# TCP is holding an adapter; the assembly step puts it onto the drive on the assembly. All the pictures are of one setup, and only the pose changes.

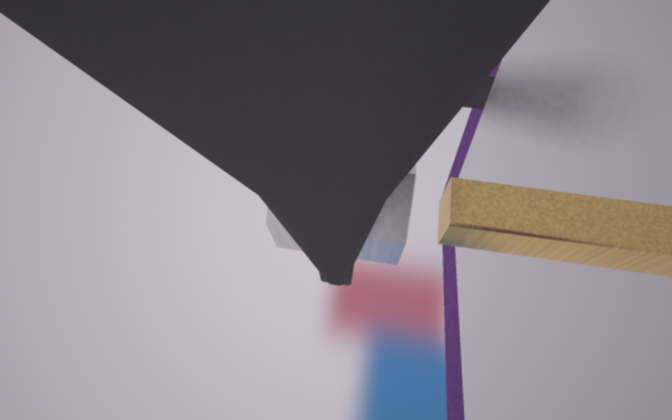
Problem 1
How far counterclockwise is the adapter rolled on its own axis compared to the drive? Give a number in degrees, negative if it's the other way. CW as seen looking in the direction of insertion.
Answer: 0.0

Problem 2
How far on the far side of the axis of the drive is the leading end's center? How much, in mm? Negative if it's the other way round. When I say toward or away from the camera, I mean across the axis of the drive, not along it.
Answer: 0
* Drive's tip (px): (444, 211)
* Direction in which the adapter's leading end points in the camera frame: [0.99, 0.14, -0.07]
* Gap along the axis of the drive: 9 mm

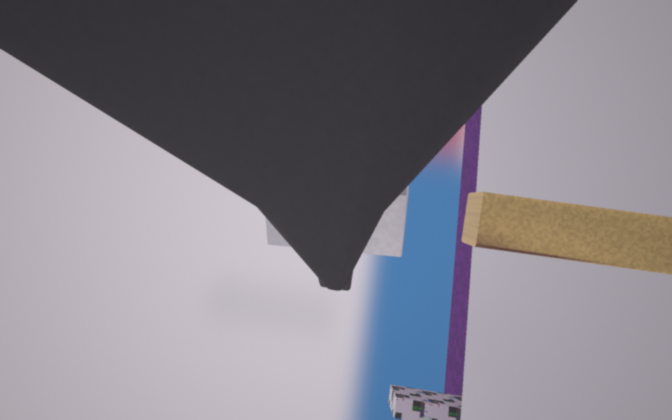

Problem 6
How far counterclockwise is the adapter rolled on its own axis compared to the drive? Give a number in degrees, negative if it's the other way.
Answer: 5.3

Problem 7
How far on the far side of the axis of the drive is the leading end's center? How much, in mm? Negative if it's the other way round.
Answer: 0
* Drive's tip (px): (471, 218)
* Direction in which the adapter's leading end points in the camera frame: [0.99, 0.08, -0.11]
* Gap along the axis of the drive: 17 mm

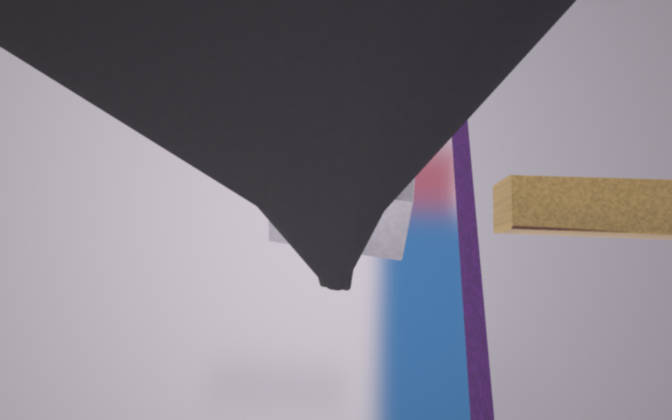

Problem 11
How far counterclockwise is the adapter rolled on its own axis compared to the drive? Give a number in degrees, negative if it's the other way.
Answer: -6.2

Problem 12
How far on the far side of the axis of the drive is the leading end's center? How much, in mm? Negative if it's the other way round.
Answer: -1
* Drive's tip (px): (501, 205)
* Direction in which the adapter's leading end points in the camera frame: [0.99, 0.14, -0.07]
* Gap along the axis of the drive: 23 mm

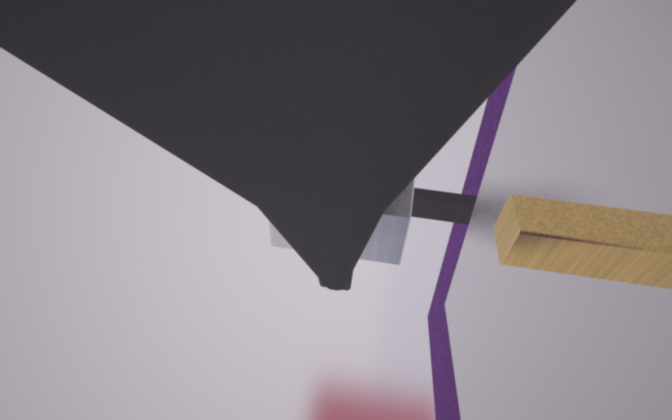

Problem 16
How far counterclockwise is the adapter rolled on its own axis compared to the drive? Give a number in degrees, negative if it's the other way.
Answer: 4.7

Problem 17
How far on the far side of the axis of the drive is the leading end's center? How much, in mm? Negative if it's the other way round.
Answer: 1
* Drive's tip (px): (505, 229)
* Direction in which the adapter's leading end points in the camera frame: [0.99, 0.14, -0.07]
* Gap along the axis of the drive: 24 mm

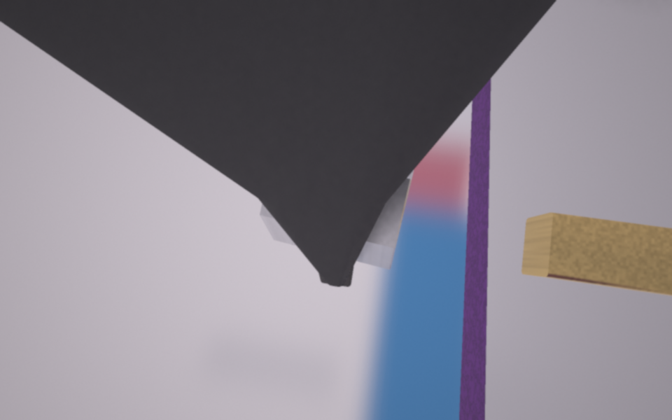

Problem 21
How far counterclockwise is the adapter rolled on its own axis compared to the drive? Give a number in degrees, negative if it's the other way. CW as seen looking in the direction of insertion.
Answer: 19.4

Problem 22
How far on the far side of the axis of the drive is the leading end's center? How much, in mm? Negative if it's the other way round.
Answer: 10
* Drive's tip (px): (536, 245)
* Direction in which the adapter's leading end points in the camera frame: [0.96, 0.23, -0.15]
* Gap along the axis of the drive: 27 mm

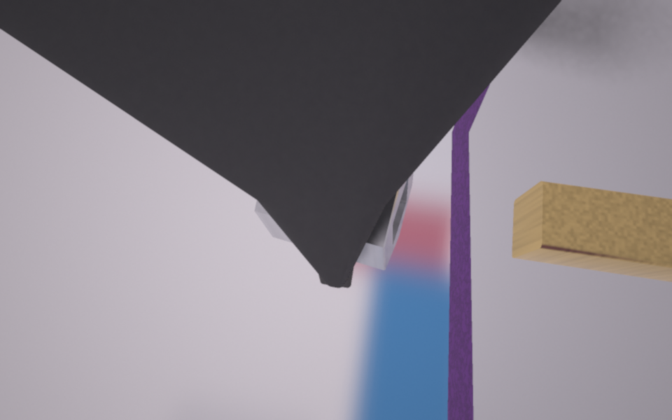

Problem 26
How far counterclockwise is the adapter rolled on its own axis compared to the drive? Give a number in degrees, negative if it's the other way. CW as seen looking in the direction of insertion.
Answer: 10.2

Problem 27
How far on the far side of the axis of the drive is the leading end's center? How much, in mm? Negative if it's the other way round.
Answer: 15
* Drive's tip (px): (526, 221)
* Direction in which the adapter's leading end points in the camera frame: [0.94, 0.25, -0.24]
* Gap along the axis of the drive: 23 mm

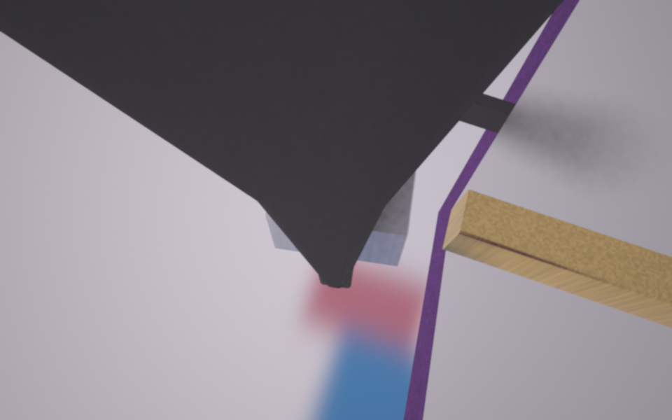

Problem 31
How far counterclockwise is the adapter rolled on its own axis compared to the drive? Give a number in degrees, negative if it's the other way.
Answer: 7.7

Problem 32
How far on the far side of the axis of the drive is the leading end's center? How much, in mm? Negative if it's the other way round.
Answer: -5
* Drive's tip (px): (455, 220)
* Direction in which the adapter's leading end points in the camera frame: [0.99, 0.14, -0.07]
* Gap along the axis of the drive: 13 mm

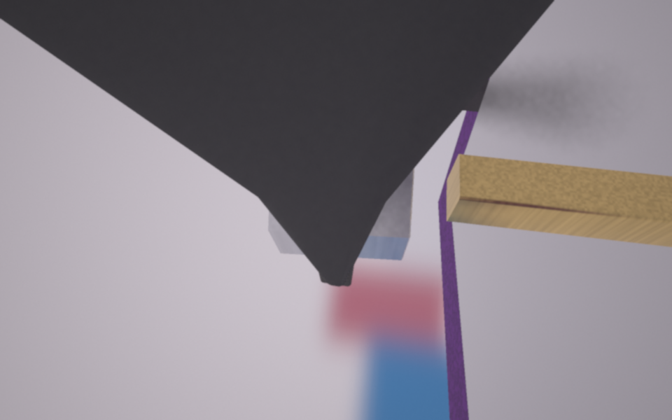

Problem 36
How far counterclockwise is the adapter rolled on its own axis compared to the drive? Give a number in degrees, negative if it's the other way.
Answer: -1.0

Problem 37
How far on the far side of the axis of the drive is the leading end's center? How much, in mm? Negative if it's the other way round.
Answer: -2
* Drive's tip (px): (452, 188)
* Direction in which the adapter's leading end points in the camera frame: [1.00, 0.05, -0.05]
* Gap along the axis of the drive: 11 mm
